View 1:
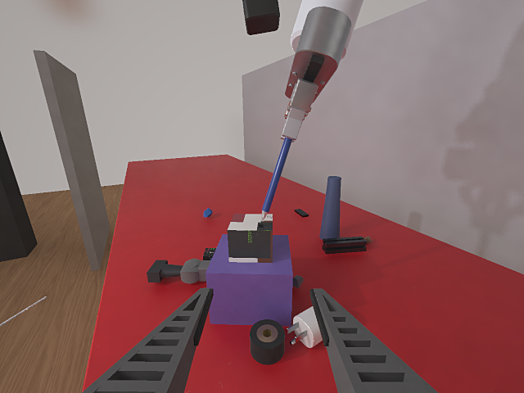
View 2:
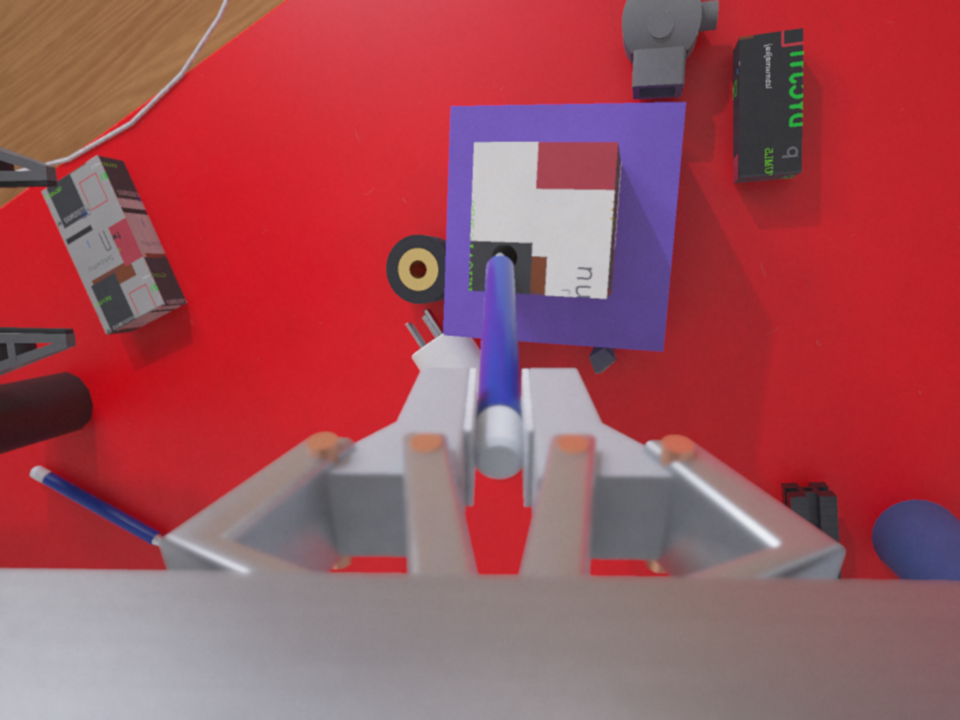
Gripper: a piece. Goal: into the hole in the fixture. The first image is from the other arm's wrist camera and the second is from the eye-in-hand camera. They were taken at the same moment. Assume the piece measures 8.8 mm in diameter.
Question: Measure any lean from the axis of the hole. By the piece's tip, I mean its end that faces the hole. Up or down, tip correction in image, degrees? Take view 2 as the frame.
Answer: Down 18.1°
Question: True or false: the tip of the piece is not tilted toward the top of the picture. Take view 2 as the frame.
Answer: False
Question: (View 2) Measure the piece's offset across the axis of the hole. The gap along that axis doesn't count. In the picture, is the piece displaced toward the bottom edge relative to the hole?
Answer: No
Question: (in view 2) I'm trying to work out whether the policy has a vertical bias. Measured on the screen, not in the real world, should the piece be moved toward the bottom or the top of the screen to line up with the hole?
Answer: Bottom
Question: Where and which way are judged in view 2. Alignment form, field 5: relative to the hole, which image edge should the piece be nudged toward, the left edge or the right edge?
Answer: Right edge
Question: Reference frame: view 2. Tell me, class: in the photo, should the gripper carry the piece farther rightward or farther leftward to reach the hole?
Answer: It should carry it farther rightward.
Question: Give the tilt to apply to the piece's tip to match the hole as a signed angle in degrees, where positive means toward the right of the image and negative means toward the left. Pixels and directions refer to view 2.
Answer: +12.0°
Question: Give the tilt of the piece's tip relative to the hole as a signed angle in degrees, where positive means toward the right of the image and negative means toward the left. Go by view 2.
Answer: -12.0°
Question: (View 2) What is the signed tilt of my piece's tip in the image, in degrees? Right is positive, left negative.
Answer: -12.0°
